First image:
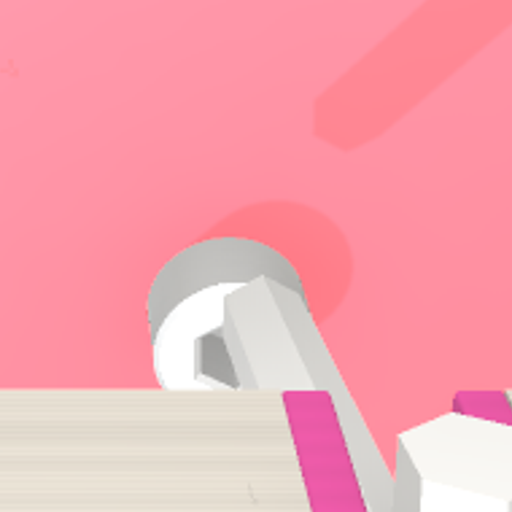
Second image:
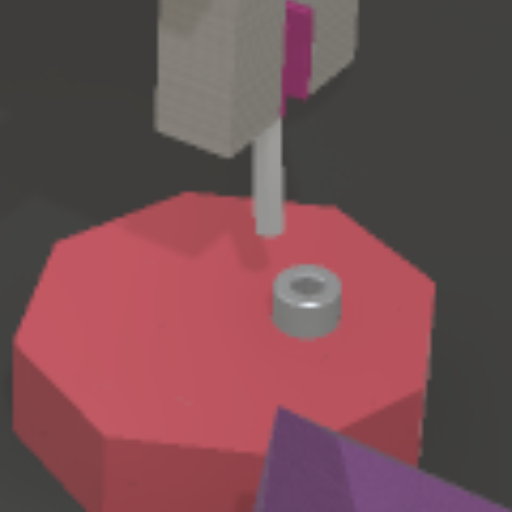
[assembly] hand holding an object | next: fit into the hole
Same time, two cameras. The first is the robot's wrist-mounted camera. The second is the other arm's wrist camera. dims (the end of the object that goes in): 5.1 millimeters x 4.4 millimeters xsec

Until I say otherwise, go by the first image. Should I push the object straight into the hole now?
Not yet. Tilt the object's rear end 4 degrees to the left and 5 degrees away from the viewer, pivoting on its tip. Turn it 2 degrees anticlockwise, as seen from its rear end. Move the object 2.0 mm to the left and 7.4 mm away from the viewer. Then slide it straight in.
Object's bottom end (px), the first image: [259, 312]
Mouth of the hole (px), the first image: [237, 358]
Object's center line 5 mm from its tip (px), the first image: [277, 354]
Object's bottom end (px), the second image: [269, 231]
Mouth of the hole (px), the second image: [307, 283]
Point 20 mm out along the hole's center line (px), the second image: [314, 173]
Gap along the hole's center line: 6.6 mm
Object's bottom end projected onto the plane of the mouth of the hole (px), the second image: [267, 267]
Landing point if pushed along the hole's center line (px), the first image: [244, 255]

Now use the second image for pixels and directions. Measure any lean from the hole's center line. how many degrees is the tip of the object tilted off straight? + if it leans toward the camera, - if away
+5°

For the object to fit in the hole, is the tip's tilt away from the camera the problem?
No

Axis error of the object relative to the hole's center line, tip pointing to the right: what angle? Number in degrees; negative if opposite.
+4

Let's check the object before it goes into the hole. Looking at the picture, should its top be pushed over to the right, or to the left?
Right

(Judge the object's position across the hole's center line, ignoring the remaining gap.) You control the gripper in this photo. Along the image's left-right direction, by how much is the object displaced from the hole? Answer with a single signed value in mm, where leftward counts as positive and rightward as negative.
+6.5 mm

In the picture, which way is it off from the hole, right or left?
left
